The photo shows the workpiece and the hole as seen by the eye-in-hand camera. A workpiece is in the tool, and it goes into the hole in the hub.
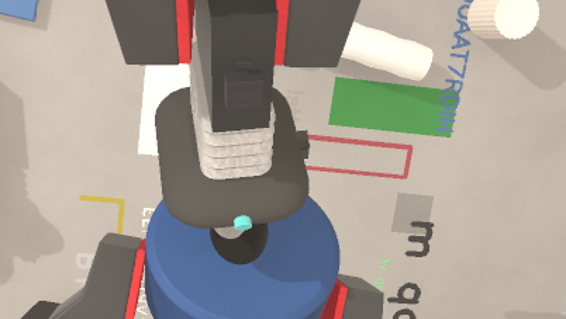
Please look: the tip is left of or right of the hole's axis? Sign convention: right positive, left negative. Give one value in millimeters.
-3
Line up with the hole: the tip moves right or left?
Right
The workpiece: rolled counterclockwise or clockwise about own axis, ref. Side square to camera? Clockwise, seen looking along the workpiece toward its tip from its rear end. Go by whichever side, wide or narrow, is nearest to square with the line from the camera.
Counterclockwise
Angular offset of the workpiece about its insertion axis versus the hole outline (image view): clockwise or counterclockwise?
counterclockwise
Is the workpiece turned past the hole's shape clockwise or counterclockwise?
counterclockwise
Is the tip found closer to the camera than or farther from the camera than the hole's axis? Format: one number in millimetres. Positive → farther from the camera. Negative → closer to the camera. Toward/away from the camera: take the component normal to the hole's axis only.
+3
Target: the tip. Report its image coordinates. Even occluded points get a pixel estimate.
(228, 216)
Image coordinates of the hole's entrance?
(238, 229)
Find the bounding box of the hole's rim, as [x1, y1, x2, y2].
[209, 196, 268, 264]
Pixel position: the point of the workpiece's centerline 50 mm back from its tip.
(230, 56)
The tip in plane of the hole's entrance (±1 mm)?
Yes
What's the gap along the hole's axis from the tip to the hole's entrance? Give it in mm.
1 mm
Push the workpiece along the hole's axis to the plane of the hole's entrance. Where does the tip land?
(228, 218)
